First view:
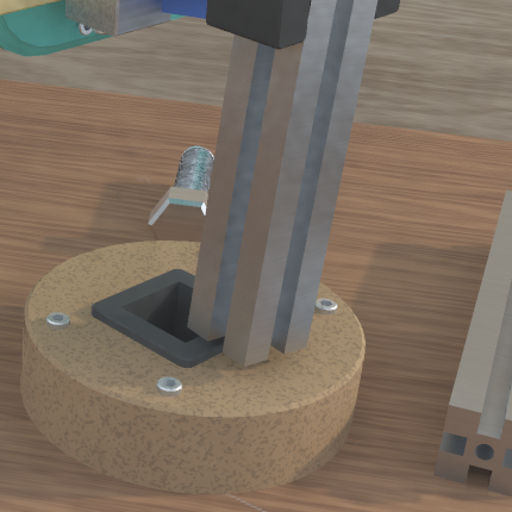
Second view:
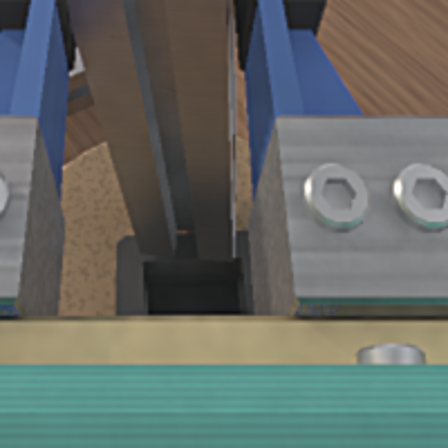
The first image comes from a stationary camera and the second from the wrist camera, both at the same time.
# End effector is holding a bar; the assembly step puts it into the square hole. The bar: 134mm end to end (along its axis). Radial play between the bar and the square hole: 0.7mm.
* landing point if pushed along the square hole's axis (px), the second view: [190, 215]
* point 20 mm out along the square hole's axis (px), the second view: [195, 284]

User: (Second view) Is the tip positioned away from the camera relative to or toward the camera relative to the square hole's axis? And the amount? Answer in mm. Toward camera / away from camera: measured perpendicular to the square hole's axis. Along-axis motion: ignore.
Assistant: away, 20 mm

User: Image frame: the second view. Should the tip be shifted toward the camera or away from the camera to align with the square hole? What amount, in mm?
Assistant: toward, 20 mm
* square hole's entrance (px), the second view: [195, 313]
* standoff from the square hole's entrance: 2 mm
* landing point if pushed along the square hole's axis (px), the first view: [245, 345]
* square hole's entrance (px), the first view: [182, 310]
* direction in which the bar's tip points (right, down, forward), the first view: [-0.11, 0.90, 0.42]
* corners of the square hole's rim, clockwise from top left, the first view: [120, 307], [179, 281], [243, 314], [185, 343]

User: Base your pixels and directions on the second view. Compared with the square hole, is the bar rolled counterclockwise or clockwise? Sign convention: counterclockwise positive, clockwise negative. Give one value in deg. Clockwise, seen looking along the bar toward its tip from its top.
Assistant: -7.9

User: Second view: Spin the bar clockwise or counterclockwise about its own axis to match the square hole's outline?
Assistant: counterclockwise
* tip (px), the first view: [246, 336]
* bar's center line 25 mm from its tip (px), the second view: [183, 163]
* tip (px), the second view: [190, 211]

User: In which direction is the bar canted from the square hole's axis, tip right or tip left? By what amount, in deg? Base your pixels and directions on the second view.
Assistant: right, 2.7°

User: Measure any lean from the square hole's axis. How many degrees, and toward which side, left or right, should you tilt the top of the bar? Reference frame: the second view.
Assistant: 2.7 degrees, right
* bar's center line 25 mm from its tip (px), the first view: [264, 241]
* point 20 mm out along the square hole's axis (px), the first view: [190, 238]

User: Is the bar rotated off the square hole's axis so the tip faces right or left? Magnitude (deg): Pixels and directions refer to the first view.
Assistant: left, 2.3°
